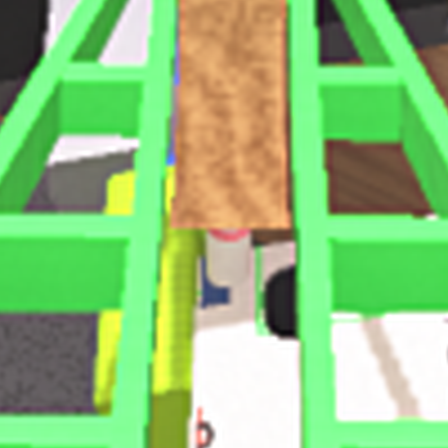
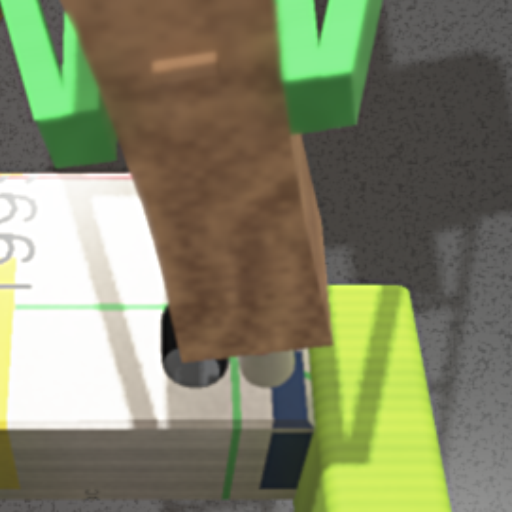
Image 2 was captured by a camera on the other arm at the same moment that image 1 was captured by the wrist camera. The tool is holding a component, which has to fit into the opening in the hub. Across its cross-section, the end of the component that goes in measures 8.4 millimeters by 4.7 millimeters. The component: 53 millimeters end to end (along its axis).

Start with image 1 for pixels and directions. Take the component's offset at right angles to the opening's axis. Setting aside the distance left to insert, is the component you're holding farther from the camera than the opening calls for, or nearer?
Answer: Farther

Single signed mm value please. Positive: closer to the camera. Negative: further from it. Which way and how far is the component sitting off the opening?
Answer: -4.1

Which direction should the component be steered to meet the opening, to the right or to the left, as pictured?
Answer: It should be steered to the right.

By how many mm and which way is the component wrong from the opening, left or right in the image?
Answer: 5.4 mm left

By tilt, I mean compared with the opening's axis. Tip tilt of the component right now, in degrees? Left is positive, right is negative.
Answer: +12.2°

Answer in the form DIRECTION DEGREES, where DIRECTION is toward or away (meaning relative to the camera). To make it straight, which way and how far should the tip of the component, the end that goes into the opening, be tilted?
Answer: toward 2.5

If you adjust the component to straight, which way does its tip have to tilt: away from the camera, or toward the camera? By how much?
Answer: Toward the camera, 2.5 degrees
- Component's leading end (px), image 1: (228, 257)
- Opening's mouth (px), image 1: (293, 301)
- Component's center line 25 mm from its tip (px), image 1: (231, 51)
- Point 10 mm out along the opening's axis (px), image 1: (274, 221)
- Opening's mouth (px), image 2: (194, 340)
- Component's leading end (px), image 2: (266, 347)
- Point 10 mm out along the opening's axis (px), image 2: (199, 277)
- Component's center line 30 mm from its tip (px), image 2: (210, 111)
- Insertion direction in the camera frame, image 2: [-0.01, 0.49, 0.87]
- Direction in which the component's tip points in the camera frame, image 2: [0.21, 0.48, 0.85]
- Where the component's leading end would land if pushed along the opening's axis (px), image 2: (262, 369)
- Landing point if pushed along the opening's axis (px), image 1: (235, 287)
